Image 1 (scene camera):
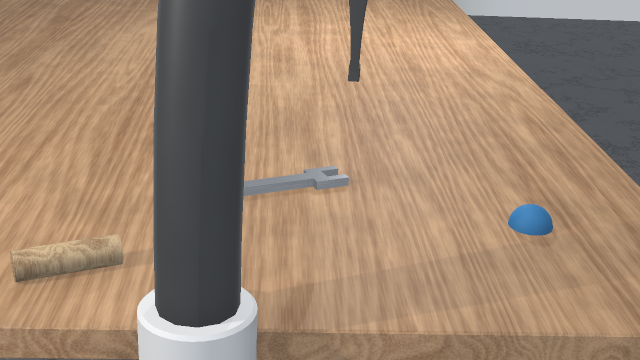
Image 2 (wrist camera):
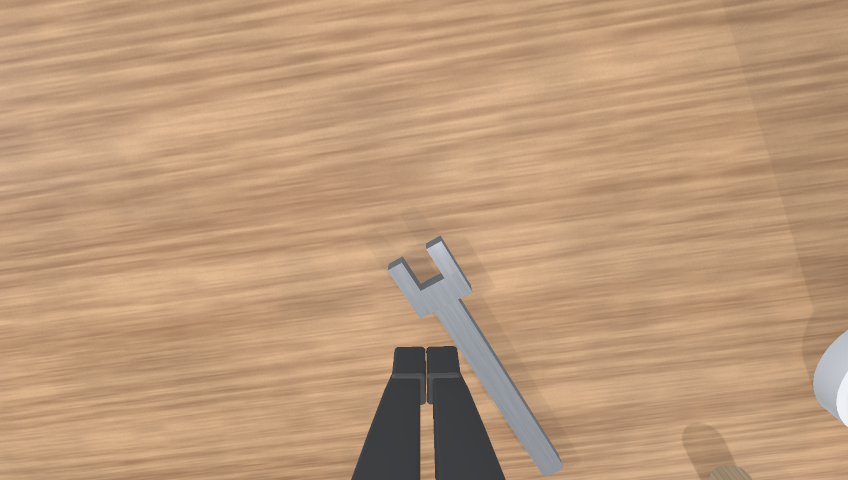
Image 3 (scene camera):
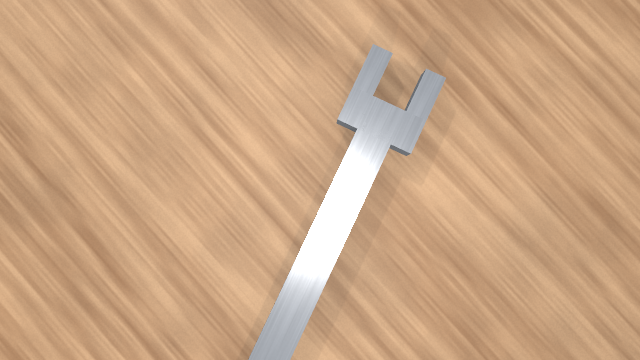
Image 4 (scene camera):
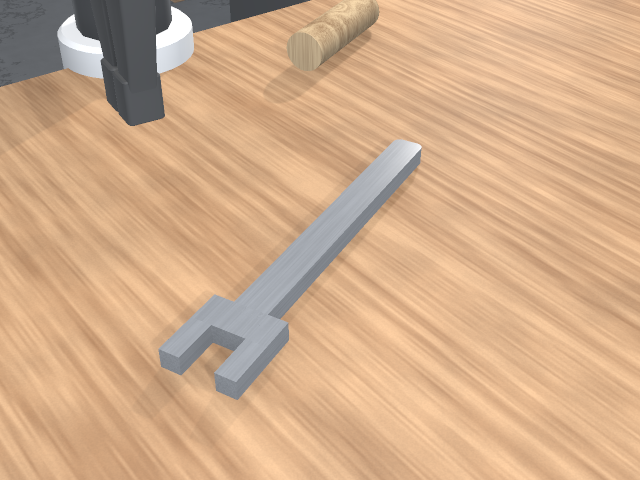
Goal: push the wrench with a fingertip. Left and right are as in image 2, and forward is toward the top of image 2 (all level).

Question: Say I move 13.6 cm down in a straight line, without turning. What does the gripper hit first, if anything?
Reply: The wrench
